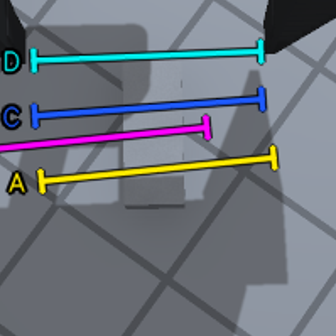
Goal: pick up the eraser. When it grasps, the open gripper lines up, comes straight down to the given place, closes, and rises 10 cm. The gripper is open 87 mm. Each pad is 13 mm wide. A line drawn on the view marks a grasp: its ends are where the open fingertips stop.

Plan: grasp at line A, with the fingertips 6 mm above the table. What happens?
It's held firmly, and lifts cleanly.
